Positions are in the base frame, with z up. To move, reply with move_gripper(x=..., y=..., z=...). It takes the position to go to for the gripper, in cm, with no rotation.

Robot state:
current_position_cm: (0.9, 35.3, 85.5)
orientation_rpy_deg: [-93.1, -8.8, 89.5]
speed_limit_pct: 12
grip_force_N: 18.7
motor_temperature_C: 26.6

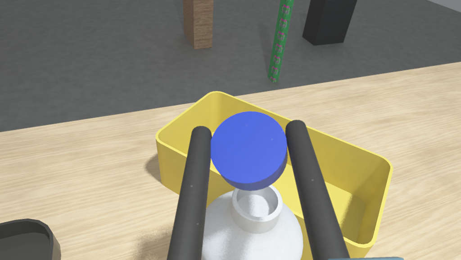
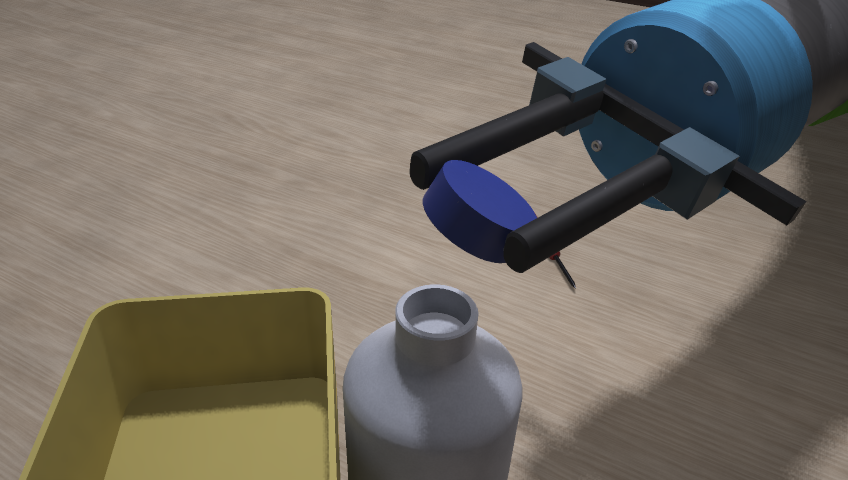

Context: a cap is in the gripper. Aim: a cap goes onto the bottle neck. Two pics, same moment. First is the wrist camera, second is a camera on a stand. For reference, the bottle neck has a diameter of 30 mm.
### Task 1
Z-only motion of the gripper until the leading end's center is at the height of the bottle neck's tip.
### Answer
move_gripper(x=0.9, y=35.3, z=81.6)

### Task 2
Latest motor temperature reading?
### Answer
26.6 C

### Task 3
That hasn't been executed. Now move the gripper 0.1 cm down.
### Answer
move_gripper(x=0.9, y=35.3, z=85.4)
